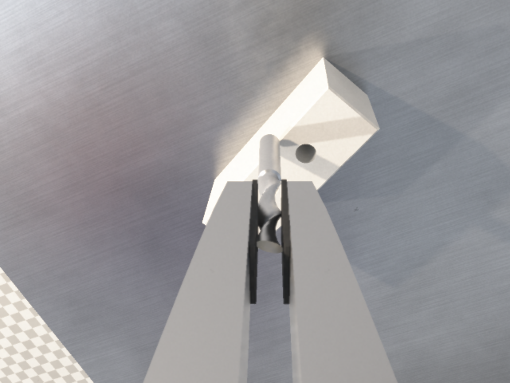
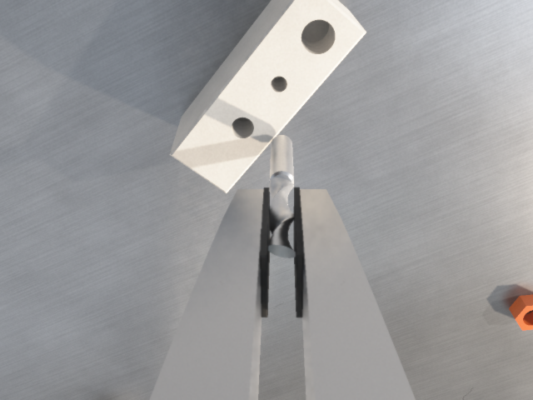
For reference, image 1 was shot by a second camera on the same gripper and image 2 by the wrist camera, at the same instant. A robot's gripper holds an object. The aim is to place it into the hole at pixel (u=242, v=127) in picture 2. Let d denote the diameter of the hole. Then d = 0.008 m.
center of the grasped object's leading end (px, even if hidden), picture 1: (269, 142)
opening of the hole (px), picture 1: (305, 153)
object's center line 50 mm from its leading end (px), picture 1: (269, 211)
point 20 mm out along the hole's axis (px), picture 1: (306, 177)
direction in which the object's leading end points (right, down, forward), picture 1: [0.02, -0.48, 0.88]
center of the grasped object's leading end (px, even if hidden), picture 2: (281, 144)
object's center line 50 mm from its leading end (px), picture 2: (281, 214)
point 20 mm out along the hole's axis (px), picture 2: (241, 150)
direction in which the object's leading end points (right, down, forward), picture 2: [0.02, -0.48, 0.88]
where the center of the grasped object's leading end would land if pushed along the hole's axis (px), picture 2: (281, 141)
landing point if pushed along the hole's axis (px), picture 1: (269, 140)
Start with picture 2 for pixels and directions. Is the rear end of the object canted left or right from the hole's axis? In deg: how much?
left, 3 deg
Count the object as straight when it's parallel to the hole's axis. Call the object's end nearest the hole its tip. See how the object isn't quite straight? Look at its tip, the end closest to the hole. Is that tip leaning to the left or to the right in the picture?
Right
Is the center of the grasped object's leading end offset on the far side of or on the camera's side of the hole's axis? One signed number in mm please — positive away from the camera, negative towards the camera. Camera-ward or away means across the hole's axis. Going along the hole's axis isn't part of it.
6
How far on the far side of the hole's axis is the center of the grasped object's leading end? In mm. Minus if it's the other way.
6
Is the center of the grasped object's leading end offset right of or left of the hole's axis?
right
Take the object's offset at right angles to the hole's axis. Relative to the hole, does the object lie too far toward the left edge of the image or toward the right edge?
It lies too far toward the right edge.
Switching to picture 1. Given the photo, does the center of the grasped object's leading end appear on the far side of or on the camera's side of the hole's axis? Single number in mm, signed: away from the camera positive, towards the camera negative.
-5
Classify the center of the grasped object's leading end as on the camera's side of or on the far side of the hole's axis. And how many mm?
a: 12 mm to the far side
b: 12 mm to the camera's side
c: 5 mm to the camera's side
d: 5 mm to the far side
c
